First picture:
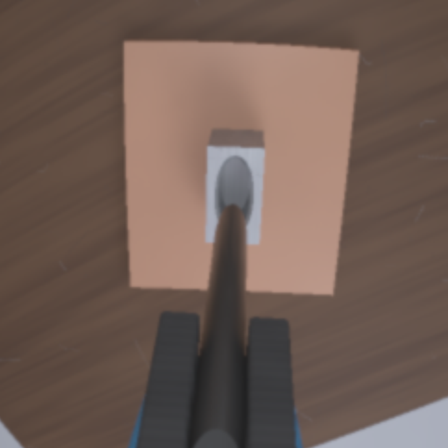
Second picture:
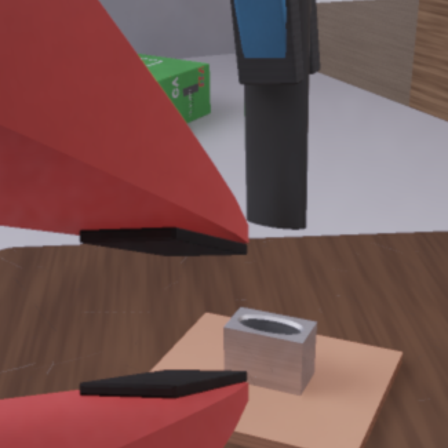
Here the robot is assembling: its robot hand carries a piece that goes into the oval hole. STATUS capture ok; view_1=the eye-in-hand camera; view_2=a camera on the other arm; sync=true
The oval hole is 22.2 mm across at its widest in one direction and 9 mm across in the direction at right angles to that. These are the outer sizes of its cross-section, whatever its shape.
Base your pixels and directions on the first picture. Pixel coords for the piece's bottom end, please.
(230, 246)
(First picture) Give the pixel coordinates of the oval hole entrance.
(234, 196)
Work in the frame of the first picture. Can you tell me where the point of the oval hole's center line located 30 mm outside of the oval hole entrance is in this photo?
(231, 238)
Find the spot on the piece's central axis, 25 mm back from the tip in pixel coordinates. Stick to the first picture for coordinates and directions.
(226, 300)
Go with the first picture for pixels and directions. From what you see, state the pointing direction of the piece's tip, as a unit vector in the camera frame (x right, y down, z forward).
[0.00, -0.58, 0.81]
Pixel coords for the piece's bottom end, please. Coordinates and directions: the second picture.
(276, 223)
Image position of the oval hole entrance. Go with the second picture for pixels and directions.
(270, 324)
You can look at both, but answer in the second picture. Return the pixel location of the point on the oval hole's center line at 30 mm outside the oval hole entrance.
(271, 245)
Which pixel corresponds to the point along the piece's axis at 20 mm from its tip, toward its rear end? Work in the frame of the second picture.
(276, 163)
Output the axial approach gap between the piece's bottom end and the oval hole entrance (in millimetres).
37.8
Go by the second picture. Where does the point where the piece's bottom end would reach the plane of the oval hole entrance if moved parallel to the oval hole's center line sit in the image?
(274, 325)
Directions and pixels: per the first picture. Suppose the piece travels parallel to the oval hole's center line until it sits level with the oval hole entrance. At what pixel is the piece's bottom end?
(234, 192)
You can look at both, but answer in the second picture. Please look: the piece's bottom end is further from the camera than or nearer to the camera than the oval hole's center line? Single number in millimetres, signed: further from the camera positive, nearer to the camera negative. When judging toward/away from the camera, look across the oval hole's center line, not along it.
-0.4
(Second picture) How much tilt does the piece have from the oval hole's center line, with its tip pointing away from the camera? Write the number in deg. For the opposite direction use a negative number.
0
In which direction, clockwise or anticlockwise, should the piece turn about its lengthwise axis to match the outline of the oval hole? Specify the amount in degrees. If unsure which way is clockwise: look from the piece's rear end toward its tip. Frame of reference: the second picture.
2° anticlockwise
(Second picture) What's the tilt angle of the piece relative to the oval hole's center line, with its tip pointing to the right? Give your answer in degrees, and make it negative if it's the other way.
1
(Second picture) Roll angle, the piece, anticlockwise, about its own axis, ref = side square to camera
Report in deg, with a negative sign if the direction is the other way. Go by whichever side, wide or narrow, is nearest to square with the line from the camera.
-22
